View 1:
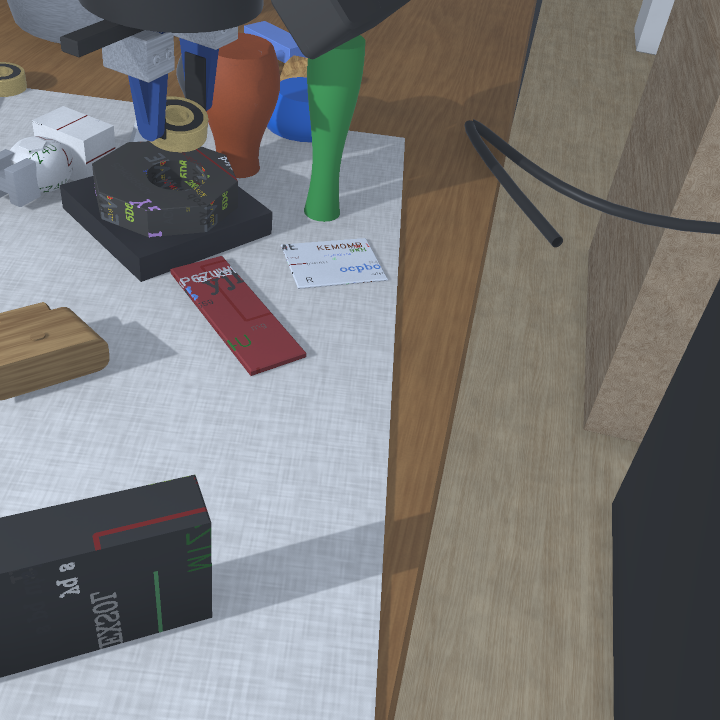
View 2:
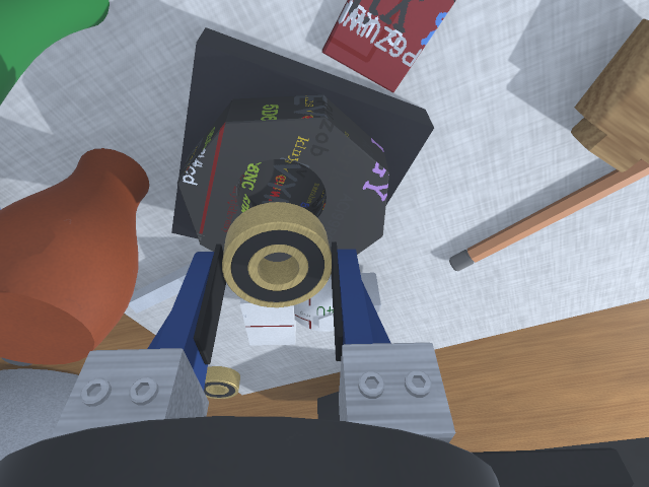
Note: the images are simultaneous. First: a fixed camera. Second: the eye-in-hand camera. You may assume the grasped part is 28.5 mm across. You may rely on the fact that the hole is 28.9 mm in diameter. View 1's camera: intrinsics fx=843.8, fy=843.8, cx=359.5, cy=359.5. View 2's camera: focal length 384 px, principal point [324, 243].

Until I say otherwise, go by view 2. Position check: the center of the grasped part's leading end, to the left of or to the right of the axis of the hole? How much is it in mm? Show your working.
Leading end at [277, 246], hole at [281, 198]
Gap along the axis ≈ 22.1 mm
Pushed straight in, it lands at [281, 197]
Its miss has a component of 0.1 px to the left
Scale that way ≈ 3.13 px/mm
Offset = 0.1 / 3.13 = 0.0 mm
=> 0.0 mm
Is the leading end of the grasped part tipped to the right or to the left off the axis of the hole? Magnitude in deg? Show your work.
Leading end at [277, 246]
10 mm back along its center line: [278, 269]
If it were straight, that would be at [275, 273]
The difference has a component of 3.0 px to the right
At about 3.86 px/mm, that's 3.0 / 3.86 = 0.8 mm
Its tail end leans asin(0.8 / 10) = 5° that way, so its leading end points to the left
=> 5° left
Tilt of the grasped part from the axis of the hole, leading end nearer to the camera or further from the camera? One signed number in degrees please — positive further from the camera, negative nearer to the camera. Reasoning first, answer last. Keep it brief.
If it were straight, the grasped part would be seen about 46° from end-on
It's seen about 36° from end-on
Its tail end leans 46 - 36 = 10° nearer to the camera, so its leading end points further from the camera
=> 10
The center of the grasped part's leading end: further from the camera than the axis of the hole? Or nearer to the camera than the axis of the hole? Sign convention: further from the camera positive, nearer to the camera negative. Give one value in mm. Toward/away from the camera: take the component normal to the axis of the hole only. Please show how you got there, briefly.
View 2: leading end at [277, 246], hole at [281, 198]
View 1: leading end at [176, 132], hole at [177, 174]
Let g be the gap along the axis, d the offset away from view 2's camera, and s the offset to the right in view 2
s ≈ 0.0 mm
In view 2 it looks 13.6 mm out along the axis: 0.62 g + 0.78 d = 13.6
In view 1 it looks 19.3 mm out along the axis: 0.87 g + 0.35 d - 0.34 s = 19.3
Solving: g = 22.3 mm, d = -0.3 mm
=> -0.3
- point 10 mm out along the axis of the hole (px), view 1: [176, 156]
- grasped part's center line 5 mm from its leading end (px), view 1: [176, 123]
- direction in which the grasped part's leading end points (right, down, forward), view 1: [-0.20, 0.62, 0.76]
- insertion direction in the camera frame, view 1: [-0.11, 0.75, 0.65]
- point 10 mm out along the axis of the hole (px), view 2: [279, 218]
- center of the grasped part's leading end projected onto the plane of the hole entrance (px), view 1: [177, 175]
